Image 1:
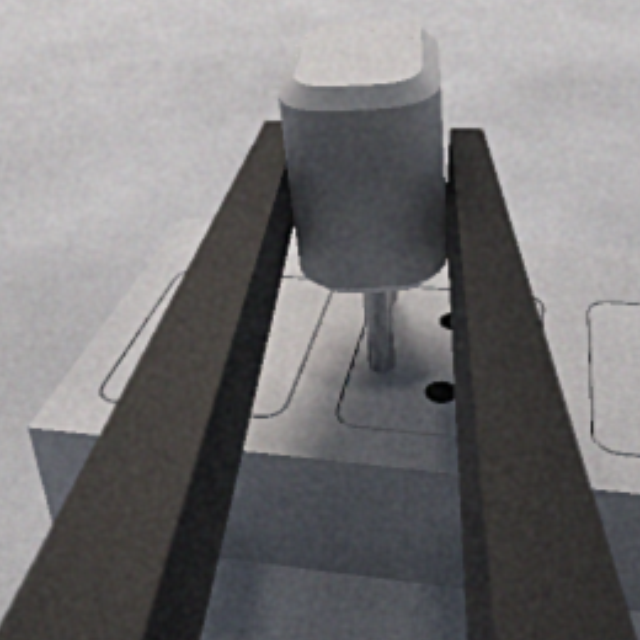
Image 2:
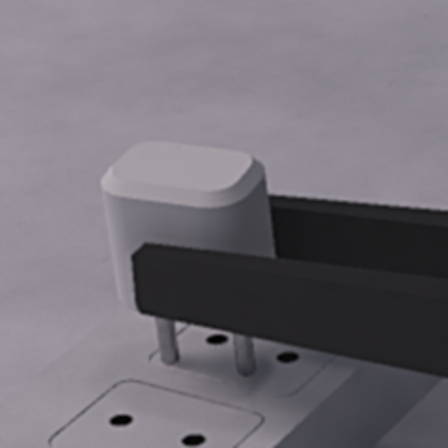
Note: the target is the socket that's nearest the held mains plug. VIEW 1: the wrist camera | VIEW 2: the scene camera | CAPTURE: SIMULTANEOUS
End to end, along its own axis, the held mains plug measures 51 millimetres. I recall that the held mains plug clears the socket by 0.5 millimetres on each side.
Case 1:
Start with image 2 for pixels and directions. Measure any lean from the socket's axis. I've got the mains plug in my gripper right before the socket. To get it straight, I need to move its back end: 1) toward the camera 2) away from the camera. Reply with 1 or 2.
2

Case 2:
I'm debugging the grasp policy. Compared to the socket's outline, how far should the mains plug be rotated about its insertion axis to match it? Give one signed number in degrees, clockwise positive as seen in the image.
8°

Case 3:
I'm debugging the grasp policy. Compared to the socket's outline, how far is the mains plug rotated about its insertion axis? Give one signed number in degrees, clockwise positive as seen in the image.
-8°

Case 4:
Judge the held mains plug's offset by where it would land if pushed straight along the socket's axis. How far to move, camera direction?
7.0 mm away from the camera.

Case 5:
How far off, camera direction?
7.0 mm too close to the camera.

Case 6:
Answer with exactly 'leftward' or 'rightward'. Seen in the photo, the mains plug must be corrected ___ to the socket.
rightward

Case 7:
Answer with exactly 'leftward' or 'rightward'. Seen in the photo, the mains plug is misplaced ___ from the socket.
leftward

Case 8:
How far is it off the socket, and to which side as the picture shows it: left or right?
10.2 mm to the left

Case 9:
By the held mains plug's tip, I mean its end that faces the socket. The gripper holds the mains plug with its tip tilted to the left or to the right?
The tip is tilted to the right.
